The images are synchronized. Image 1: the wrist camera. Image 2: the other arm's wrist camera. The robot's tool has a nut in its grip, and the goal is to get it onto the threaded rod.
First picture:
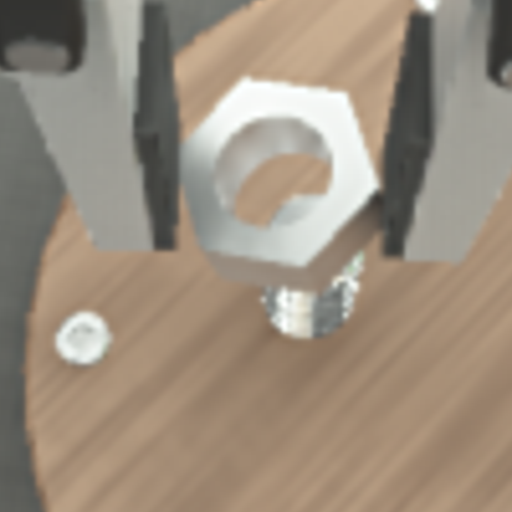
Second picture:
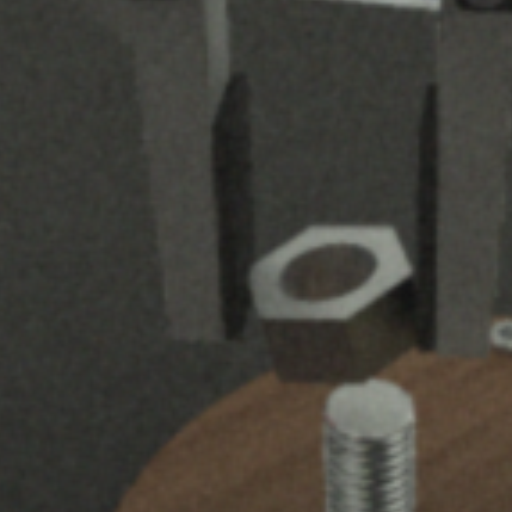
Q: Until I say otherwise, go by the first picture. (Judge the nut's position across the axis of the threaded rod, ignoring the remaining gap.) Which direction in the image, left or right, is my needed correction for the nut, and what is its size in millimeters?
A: Right, 3.0 mm
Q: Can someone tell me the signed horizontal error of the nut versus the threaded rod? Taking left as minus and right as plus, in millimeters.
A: -3.0 mm
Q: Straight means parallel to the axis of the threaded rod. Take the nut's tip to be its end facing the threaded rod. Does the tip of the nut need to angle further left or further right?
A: Further left
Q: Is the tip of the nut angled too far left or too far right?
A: Too far right
